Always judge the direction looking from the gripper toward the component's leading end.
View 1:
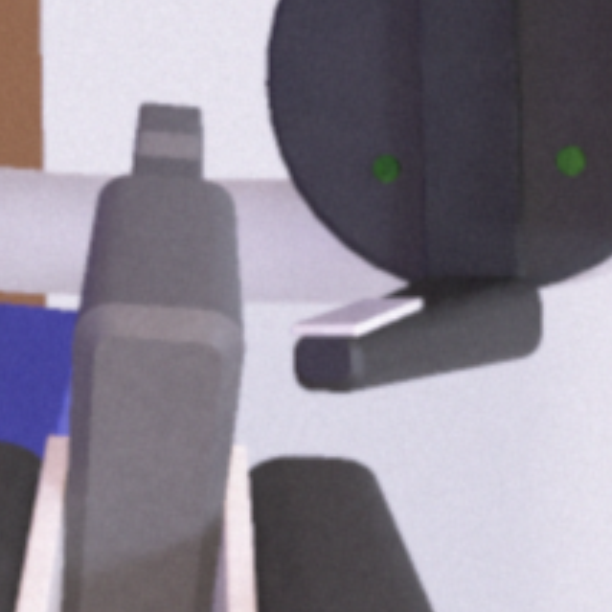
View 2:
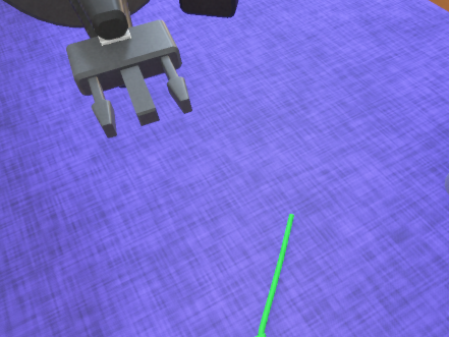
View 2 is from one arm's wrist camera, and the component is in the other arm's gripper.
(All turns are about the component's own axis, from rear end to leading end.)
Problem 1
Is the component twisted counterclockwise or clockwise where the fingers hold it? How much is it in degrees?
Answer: 1° clockwise
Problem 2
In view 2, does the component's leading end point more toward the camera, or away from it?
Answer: Toward
